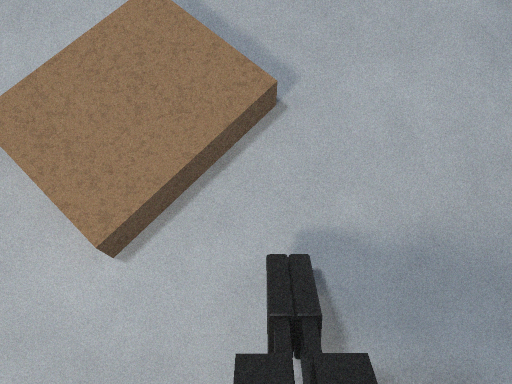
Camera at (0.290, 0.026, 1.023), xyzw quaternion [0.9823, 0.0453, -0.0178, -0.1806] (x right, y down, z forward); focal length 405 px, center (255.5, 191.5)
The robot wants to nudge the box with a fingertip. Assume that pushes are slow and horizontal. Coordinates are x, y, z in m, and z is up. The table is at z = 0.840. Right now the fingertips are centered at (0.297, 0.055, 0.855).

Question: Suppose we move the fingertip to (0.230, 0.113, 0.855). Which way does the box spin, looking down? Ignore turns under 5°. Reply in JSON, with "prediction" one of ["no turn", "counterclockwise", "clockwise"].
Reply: {"prediction": "no turn"}

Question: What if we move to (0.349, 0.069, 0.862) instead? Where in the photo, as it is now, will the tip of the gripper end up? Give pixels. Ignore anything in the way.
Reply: (418, 248)
